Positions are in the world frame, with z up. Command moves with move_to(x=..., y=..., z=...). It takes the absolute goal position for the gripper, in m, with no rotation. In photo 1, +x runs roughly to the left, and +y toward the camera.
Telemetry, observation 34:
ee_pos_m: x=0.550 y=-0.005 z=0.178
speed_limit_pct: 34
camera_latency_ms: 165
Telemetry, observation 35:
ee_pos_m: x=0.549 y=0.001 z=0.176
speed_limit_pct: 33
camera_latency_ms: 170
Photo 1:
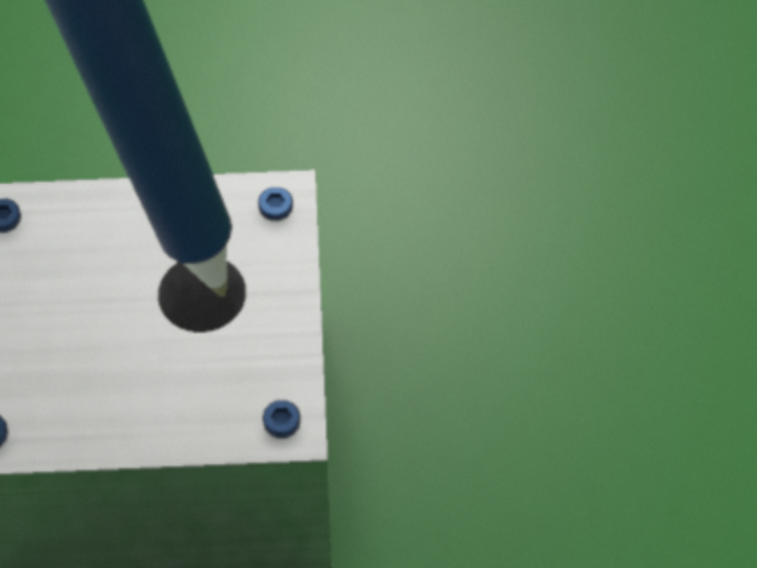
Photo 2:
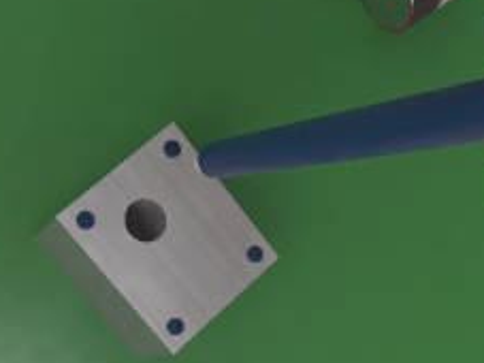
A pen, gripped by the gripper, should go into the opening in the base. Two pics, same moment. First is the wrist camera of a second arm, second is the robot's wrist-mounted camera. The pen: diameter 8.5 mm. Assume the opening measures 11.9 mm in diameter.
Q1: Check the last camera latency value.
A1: 170 ms

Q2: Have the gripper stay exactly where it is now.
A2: move_to(x=0.549, y=0.001, z=0.176)

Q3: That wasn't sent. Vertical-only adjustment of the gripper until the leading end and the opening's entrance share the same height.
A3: move_to(x=0.549, y=0.001, z=0.154)

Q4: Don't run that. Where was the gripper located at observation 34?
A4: x=0.550 y=-0.005 z=0.178
